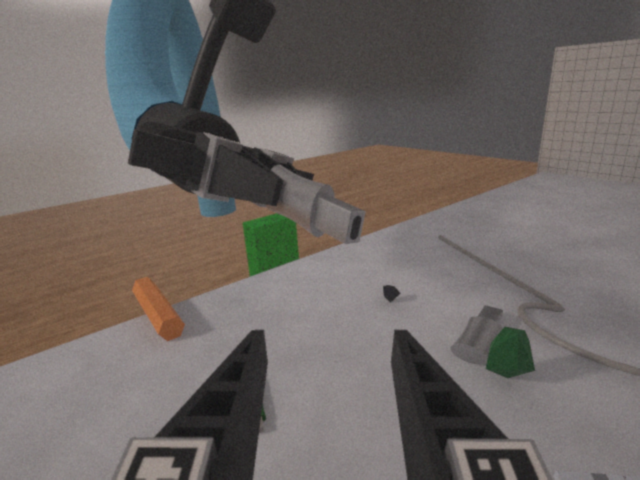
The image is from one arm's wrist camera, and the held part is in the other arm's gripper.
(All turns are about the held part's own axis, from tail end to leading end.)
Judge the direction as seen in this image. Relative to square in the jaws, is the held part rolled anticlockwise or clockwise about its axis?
Anticlockwise

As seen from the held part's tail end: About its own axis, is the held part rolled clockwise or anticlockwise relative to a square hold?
Clockwise
